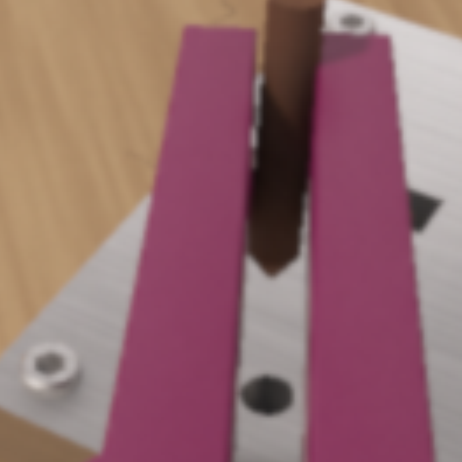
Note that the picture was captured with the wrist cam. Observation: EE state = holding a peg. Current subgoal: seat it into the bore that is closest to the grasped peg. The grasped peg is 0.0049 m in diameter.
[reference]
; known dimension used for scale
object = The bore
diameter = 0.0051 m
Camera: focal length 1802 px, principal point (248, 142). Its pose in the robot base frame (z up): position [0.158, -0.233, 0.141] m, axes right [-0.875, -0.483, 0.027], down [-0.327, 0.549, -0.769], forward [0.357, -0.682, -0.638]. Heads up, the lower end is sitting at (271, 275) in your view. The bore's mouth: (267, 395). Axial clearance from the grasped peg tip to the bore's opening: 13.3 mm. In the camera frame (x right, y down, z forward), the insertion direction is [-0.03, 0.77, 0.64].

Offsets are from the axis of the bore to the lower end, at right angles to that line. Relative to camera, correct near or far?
Near
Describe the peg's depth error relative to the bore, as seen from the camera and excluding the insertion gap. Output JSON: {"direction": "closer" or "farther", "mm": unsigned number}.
{"direction": "farther", "mm": 2.2}
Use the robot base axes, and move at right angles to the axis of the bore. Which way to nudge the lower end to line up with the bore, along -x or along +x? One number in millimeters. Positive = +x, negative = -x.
-1.2
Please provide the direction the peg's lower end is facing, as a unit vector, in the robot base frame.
[-0.01, 0.10, -1.00]
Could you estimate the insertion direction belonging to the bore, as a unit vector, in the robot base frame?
[0.00, 0.00, -1.00]
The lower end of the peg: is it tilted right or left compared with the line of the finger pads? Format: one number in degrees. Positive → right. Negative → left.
-2
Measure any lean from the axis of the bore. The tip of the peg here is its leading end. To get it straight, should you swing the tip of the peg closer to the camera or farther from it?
farther
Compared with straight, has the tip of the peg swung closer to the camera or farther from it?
closer
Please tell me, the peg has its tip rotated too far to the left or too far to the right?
Too far to the left.
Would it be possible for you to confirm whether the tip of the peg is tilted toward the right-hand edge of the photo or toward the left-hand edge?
It is tilted toward the left-hand edge.
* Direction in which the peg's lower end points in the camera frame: [-0.07, 0.82, 0.57]
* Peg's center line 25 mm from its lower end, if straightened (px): (282, 49)
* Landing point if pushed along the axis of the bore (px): (266, 377)
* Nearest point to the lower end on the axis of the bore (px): (272, 292)
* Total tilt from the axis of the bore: 6 deg
